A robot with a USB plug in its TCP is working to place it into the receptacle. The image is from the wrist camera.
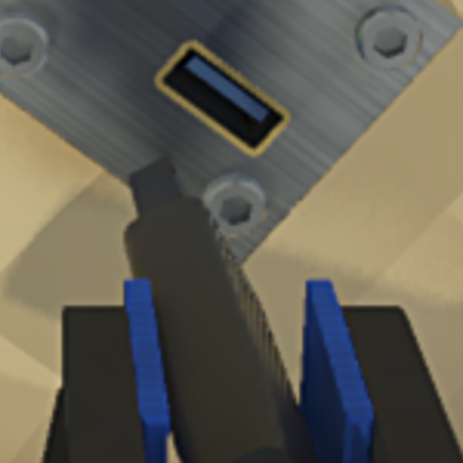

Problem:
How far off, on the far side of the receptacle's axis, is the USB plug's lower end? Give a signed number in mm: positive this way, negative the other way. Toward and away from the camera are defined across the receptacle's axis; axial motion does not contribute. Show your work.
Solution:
Tip at (174, 214), receptacle at (222, 98)
Gap along the axis ≈ 10.7 mm
Pushed straight in, it lands at (166, 165)
Its miss has a component of 53.7 px away from the camera
Scale that way ≈ 9.15 px/mm
Offset = 53.7 / 9.15 = 5.9 mm
Final answer: 5.9

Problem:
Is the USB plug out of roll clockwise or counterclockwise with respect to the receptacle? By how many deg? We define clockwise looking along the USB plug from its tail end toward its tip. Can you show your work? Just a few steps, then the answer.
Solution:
Across its tip, its midline runs from (153, 225) to (196, 204)
Matched to the receptacle, that would run from (159, 232) to (190, 197)
So it's rolled about 24° clockwise
Final answer: clockwise, 24 degrees

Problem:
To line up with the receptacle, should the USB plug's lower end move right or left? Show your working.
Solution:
Tip at (174, 214), receptacle at (222, 98)
Gap along the axis ≈ 10.7 mm
Pushed straight in, it lands at (166, 165)
Its miss has a component of 69.7 px left
Scale that way ≈ 10.08 px/mm
Offset = 69.7 / 10.08 = 6.9 mm
Final answer: right

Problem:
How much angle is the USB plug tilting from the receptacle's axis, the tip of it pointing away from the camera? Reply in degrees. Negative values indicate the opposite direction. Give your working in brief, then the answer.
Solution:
If it were straight, the USB plug would be seen about 28° from end-on
It's seen about 27° from end-on
Its tail end leans 28 - 27 = 1° toward the camera, so its tip points away from the camera
Final answer: 1

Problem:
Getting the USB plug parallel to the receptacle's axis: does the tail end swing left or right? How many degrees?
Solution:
left, 3 degrees

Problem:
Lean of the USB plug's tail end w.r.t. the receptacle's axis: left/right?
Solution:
right

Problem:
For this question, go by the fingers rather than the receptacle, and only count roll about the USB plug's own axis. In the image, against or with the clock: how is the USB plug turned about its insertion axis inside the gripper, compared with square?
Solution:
against the clock

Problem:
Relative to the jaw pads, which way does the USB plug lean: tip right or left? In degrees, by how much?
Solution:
left, 3 degrees

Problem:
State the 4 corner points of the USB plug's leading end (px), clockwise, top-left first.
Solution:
(125, 174), (168, 153), (223, 254), (181, 275)

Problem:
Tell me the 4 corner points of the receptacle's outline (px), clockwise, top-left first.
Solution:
(190, 45), (285, 116), (254, 151), (159, 81)

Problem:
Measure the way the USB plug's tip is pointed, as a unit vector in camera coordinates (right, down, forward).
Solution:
[-0.05, -0.30, 0.95]

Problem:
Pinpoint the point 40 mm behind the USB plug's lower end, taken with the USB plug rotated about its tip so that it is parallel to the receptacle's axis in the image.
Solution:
(218, 456)
